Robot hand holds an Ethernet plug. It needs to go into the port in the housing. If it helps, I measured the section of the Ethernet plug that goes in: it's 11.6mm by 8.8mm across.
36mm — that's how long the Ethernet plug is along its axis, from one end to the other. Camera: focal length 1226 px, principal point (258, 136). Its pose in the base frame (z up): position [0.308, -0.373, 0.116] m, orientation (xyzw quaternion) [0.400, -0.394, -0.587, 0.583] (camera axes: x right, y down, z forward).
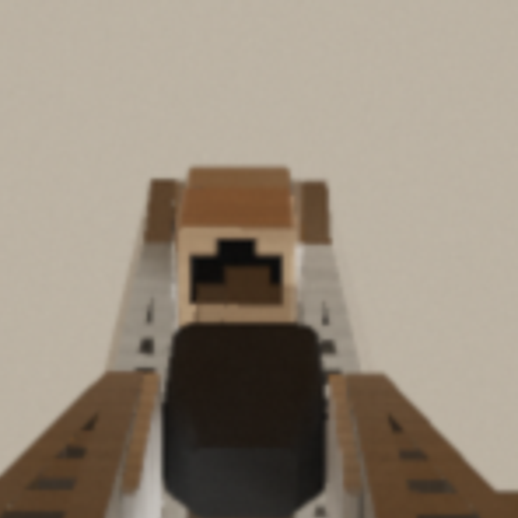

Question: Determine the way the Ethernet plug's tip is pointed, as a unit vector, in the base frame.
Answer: [-1.00, 0.00, 0.07]
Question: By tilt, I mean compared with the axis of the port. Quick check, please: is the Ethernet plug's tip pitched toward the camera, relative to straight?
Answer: Yes
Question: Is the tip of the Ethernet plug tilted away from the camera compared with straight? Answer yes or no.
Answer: no
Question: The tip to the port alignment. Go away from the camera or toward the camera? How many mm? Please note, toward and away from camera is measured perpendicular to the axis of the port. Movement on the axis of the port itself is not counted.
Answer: 0.0 mm
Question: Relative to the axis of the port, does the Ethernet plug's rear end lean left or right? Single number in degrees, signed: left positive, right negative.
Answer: 0
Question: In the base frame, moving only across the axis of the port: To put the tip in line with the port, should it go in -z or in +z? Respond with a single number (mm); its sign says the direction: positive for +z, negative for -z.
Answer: -0.1
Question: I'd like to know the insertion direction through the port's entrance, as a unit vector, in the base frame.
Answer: [-0.99, 0.00, 0.12]
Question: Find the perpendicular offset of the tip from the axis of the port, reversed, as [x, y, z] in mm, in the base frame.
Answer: [0.0, 1.5, -0.1]
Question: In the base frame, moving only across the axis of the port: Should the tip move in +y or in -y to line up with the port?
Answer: +y
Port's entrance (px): (235, 279)
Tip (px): (247, 310)
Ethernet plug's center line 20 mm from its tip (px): (245, 395)
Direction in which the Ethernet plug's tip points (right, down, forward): [0.00, -0.31, 0.95]
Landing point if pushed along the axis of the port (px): (248, 280)
